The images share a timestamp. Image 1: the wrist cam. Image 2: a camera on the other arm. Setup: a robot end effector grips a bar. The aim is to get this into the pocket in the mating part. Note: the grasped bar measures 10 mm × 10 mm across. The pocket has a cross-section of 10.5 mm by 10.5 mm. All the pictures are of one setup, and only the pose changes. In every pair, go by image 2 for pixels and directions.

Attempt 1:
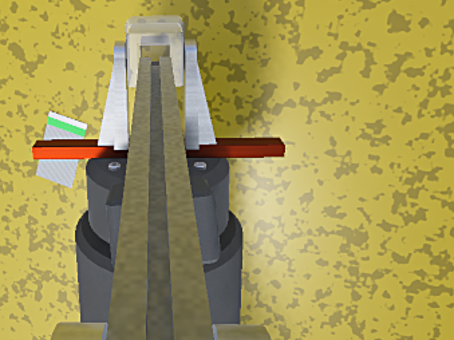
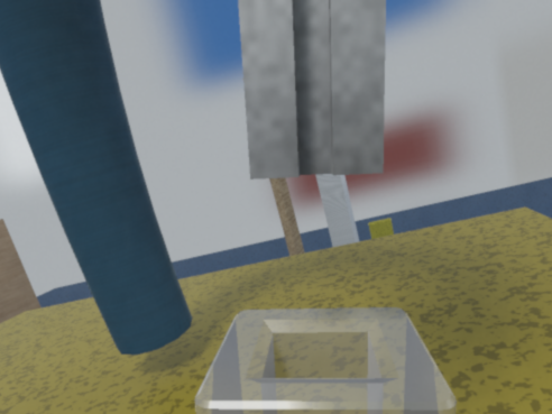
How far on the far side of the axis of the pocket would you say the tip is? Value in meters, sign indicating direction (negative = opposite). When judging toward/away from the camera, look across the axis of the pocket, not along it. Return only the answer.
0.0000
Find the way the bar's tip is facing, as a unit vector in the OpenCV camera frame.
[0.05, 0.96, 0.27]
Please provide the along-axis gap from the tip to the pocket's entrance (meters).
0.0163

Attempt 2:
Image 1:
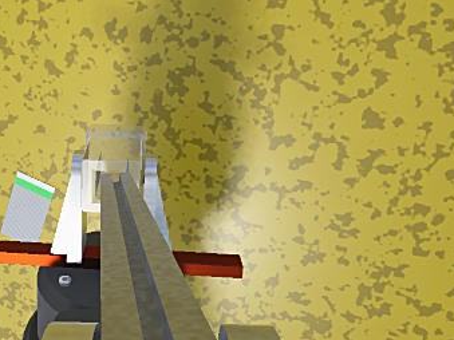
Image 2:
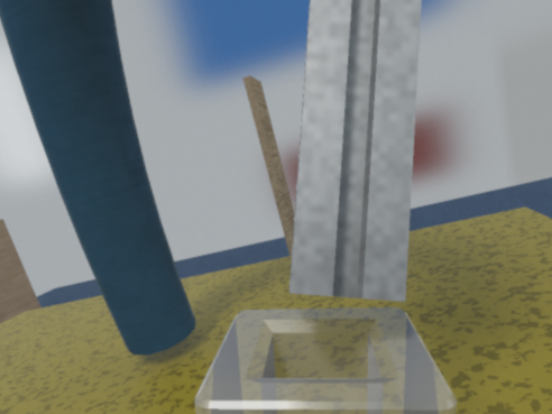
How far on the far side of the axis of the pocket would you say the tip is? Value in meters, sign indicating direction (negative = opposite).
0.0020
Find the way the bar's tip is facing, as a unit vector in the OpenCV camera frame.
[-0.07, 1.00, -0.06]
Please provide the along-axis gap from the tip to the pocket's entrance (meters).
0.0042

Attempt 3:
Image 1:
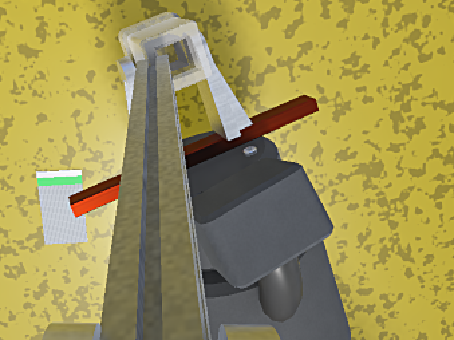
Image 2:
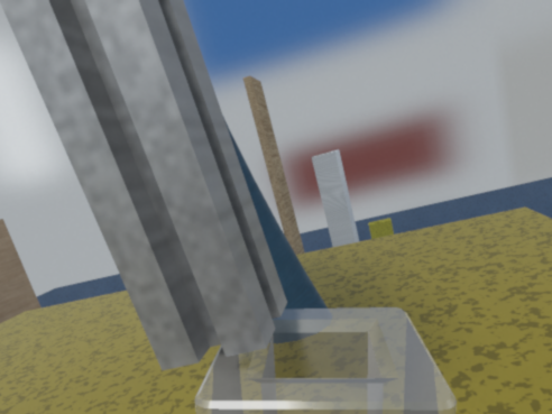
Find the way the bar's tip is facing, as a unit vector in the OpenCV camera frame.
[0.31, 0.92, 0.23]
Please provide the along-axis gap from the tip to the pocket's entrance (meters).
0.0016
